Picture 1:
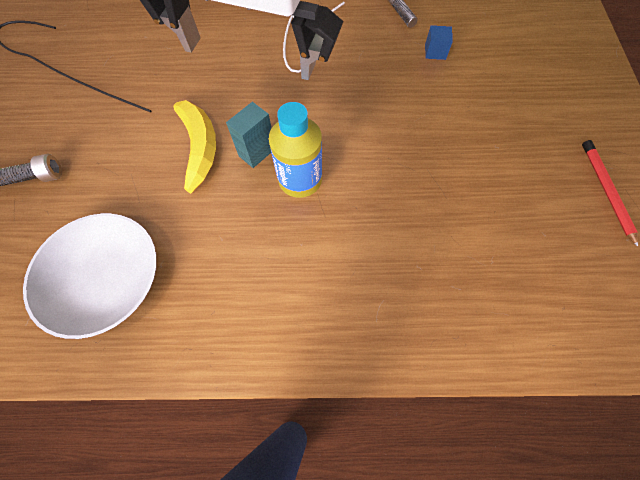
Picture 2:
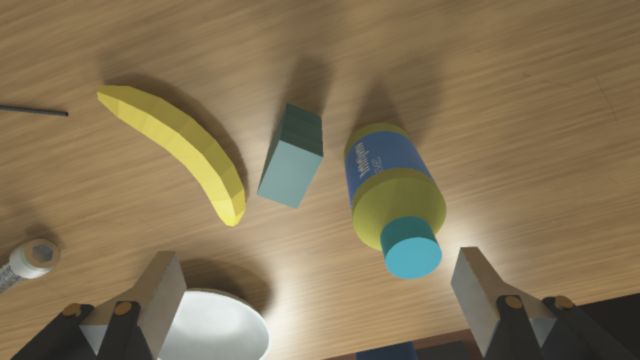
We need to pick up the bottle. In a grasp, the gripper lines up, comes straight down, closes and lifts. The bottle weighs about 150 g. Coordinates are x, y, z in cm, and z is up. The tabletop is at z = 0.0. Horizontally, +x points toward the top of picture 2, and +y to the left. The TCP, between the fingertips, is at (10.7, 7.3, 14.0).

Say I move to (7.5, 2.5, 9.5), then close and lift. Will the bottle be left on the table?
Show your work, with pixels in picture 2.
Open fingertips: (310, 249) and (503, 247)
Their height above the table: 9.5 cm
Way in: clear.
The fingers overlap it by 1.6 cm from their tips.
Width at the pads: 2.7 cm
Once gripped, the pads press on it head-on.
Weight: about 150 g
Center of mass: (389, 188), 0.7 cm horizontally from the middle of where it's gripped
The pads can hold that.
Answer: No

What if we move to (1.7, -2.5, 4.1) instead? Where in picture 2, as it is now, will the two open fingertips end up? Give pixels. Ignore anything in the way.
(376, 256) and (512, 254)

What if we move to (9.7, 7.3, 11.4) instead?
(204, 243) and (431, 240)

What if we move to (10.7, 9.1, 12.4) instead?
(151, 242) and (400, 239)

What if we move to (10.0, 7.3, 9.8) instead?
(212, 217) and (422, 214)

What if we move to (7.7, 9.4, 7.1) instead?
(195, 220) and (370, 217)

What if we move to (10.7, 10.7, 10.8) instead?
(131, 219) and (358, 216)

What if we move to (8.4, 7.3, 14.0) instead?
(193, 308) and (444, 305)
